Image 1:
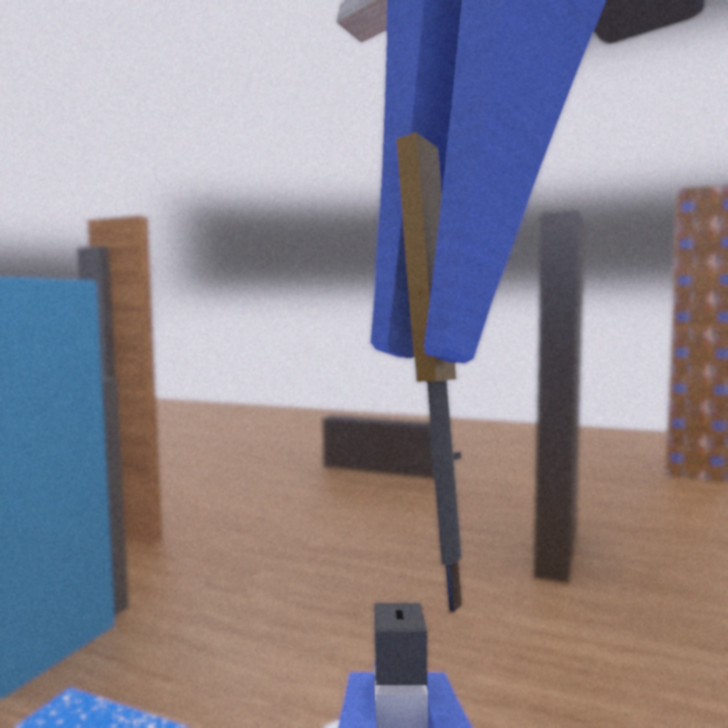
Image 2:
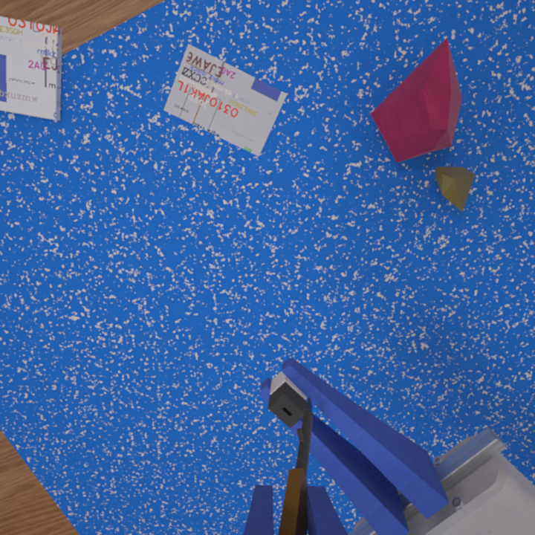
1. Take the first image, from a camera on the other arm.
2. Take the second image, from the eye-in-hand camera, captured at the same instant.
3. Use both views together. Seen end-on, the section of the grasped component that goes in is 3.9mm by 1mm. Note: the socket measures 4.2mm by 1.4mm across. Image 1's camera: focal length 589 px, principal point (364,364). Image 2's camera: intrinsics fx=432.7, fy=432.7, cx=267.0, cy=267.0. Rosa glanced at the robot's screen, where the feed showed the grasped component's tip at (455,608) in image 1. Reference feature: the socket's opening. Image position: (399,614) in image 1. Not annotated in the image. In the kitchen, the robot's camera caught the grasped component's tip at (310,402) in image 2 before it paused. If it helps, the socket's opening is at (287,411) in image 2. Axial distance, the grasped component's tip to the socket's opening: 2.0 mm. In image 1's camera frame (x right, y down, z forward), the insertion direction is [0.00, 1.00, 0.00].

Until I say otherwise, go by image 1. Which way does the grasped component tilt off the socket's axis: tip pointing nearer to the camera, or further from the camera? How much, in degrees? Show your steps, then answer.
If it were straight, the grasped component would be seen about 68° from end-on
It's seen about 70° from end-on
Its rear end leans 70 - 68 = 2° further from the camera, so its tip points nearer to the camera
Final answer: Nearer, 2 degrees
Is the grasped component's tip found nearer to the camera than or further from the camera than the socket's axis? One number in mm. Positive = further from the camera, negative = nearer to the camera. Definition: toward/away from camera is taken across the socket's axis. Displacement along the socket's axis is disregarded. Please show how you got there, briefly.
Image 1: tip at (455,608), socket at (399,614)
Image 2: tip at (310,402), socket at (287,411)
Let g be the gap along the axis, d the offset away from image 1's camera, and s the offset to the right in image 1
s ≈ 10.0 mm
In image 1 it looks 1.2 mm out along the axis: 0.92 g + 0.39 d - 0.02 s = 1.2
In image 2 it looks -4.0 mm out along the axis: 0.53 g - 0.62 d - 0.58 s = -4.0
Solving: g = 2.0 mm, d = -1.2 mm
Final answer: -1.2
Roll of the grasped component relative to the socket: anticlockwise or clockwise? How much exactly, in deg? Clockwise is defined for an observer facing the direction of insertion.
Clockwise, 32 degrees
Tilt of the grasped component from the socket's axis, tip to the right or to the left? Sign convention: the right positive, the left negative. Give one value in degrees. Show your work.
Tip at (455,608)
50 mm back along its center line: (432,328)
If it were straight, that would be at (455,326)
The difference has a component of 22.7 px to the left
At about 5.63 px/mm, that's 22.7 / 5.63 = 4.0 mm
Its rear end leans asin(4.0 / 50) = 5° that way, so its tip points to the right
Final answer: 5
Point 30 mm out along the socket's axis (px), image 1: (399,448)
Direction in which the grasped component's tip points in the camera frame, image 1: [0.08, 1.00, -0.05]
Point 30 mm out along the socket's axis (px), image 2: (283,466)
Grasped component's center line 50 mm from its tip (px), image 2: (296,509)
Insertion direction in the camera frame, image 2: [0.08, -0.23, 0.97]
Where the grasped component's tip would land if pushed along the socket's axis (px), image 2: (309,399)
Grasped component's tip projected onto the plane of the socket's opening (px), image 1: (455,620)
